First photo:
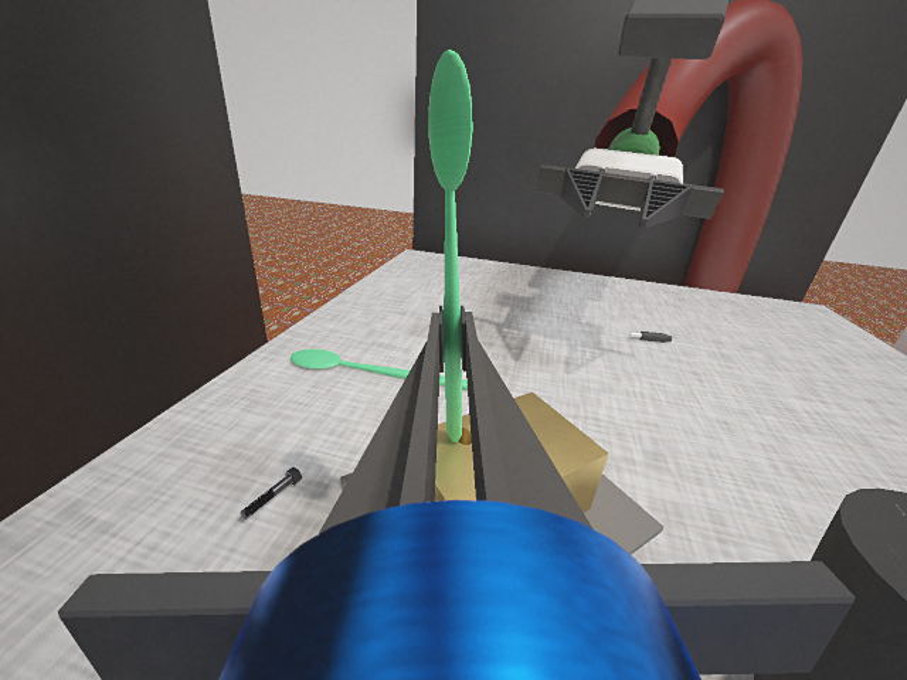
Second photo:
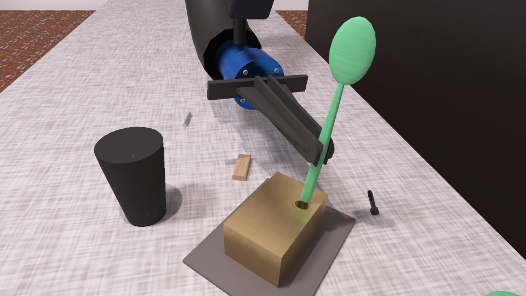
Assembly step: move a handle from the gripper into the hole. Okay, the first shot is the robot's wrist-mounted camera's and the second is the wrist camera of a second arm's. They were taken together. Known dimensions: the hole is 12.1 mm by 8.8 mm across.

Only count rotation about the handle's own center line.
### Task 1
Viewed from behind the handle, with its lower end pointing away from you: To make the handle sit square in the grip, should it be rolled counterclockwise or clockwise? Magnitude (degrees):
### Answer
30 degrees clockwise
